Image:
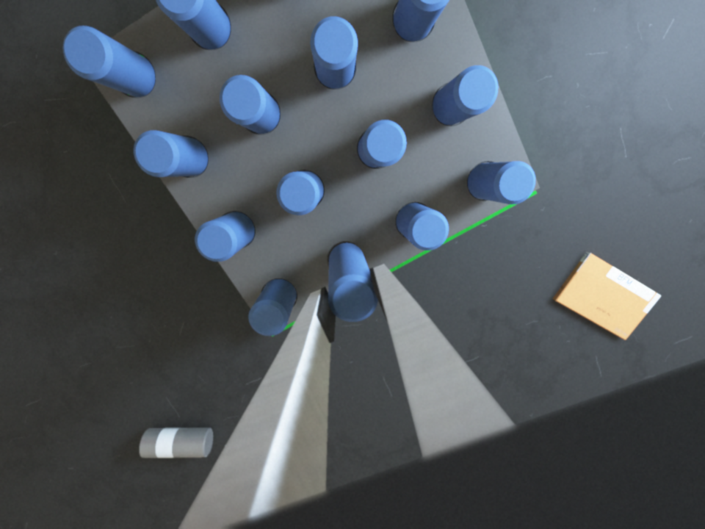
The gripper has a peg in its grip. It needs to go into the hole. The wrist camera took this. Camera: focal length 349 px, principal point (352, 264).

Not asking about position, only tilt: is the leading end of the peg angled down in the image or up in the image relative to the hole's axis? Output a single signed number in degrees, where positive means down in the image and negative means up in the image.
0.1
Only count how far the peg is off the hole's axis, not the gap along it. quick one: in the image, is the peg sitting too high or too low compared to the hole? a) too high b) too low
a
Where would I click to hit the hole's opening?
(345, 259)
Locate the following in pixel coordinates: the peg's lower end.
(346, 259)
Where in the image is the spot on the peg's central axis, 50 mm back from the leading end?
(351, 285)
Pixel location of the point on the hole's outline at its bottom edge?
(345, 275)
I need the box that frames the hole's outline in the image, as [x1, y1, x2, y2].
[327, 242, 362, 275]
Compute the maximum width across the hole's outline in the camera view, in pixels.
35 px
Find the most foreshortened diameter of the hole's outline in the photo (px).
34 px
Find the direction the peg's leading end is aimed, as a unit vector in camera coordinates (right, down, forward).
[-0.06, -0.26, 0.96]
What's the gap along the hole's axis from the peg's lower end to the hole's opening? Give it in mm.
Unclear when looking along the axis: about 0 to 18 mm. A look from the side would settle it.
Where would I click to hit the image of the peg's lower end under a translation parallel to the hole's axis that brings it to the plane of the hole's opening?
(346, 257)
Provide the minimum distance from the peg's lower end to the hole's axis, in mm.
1.4 mm
